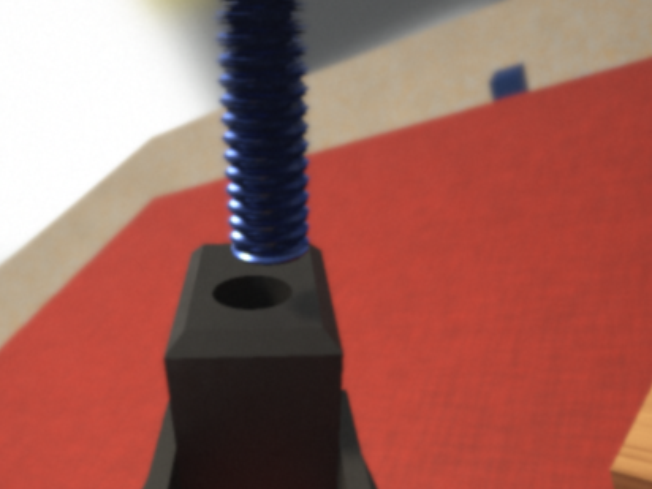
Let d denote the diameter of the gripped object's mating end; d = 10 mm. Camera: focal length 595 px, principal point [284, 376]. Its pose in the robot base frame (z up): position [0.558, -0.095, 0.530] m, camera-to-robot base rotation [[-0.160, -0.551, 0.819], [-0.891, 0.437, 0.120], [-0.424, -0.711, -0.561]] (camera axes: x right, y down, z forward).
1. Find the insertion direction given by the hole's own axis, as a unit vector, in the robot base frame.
[-0.01, 0.42, -0.91]
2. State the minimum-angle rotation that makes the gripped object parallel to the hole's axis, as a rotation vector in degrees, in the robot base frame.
[1, 0, 0]
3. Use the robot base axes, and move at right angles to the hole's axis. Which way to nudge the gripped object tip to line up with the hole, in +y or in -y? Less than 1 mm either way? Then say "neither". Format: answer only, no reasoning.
+y
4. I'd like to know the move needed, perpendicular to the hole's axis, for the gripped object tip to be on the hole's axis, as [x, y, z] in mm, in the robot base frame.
[3.1, 1.9, 0.9]
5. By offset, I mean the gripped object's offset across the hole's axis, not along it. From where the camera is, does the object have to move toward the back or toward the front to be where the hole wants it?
back
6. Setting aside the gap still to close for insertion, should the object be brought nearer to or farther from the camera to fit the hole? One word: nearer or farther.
farther
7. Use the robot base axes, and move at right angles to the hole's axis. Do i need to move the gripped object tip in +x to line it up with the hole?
yes
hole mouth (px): [252, 291]
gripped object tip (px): [270, 250]
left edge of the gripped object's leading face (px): [231, 252]
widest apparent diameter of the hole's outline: 80 px
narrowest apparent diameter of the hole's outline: 35 px
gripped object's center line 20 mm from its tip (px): [262, 71]
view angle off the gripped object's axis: 68°
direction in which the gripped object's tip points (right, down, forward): [0.02, 0.83, 0.56]
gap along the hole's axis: 0.68 cm
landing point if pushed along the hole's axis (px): [271, 300]
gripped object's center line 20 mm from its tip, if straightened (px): [266, 71]
